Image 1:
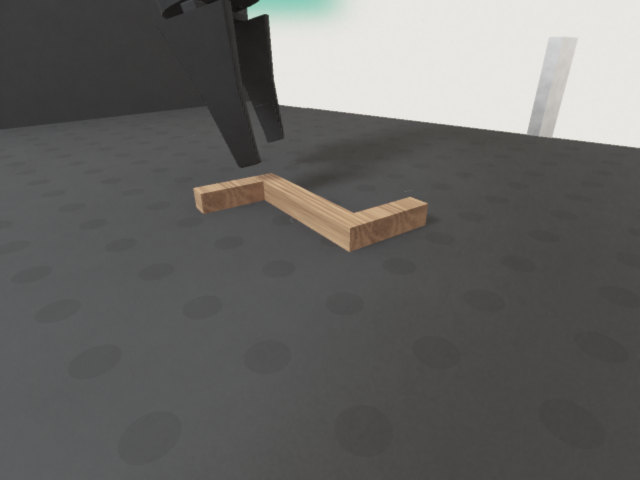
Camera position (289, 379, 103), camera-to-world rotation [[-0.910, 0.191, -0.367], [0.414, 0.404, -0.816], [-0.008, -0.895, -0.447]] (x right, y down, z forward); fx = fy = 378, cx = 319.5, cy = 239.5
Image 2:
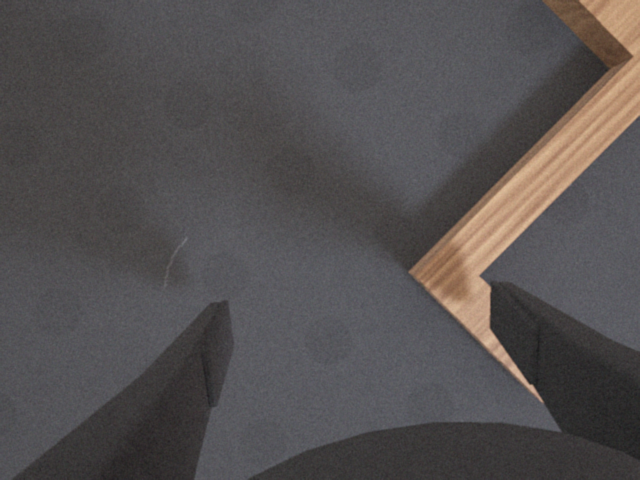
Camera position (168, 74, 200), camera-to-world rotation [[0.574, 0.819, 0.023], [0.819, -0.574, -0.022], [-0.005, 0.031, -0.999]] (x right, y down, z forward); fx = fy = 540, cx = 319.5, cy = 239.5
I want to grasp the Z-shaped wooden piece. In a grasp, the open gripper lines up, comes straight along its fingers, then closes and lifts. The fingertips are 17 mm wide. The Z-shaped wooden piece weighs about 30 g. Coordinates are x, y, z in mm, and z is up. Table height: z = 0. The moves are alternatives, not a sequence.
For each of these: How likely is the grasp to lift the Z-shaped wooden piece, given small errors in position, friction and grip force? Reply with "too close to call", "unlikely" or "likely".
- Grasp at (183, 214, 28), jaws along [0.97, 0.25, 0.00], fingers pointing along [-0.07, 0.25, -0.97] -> unlikely
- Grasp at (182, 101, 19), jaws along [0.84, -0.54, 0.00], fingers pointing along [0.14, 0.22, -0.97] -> unlikely
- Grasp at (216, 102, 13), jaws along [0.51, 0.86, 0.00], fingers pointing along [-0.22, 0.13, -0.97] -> too close to call
